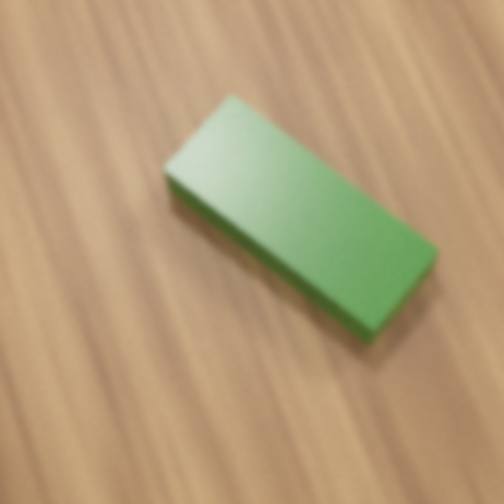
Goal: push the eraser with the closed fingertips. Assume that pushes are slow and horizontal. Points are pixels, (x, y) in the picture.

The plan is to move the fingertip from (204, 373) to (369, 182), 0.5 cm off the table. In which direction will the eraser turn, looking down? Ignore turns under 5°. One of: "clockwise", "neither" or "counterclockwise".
counterclockwise
